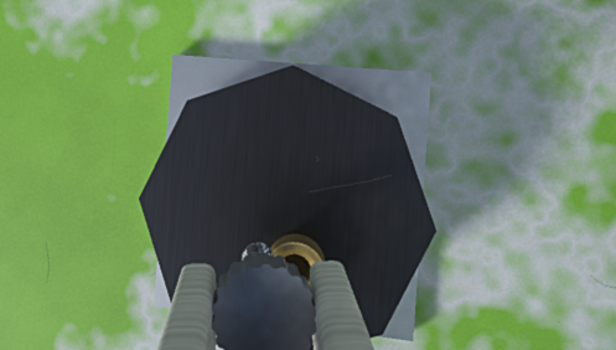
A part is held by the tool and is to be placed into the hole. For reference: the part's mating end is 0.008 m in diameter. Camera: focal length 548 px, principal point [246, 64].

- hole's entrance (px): [294, 273]
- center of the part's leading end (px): [257, 257]
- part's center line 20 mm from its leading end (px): [260, 284]
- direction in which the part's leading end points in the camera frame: [-0.01, 0.06, 1.00]
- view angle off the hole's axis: 19.7 degrees
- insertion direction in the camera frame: [0.14, 0.02, 0.99]
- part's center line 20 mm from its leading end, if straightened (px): [246, 288]
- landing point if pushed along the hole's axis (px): [259, 252]
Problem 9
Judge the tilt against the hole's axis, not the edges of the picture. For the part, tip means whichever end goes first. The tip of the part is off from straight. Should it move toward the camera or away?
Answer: toward
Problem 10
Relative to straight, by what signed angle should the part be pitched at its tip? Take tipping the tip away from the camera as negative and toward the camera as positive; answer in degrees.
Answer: +4.5°
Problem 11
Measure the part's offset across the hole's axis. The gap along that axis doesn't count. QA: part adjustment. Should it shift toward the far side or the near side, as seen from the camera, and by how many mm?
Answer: Far side, 2 mm
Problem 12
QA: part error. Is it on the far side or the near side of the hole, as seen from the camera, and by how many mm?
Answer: Near side, 2 mm
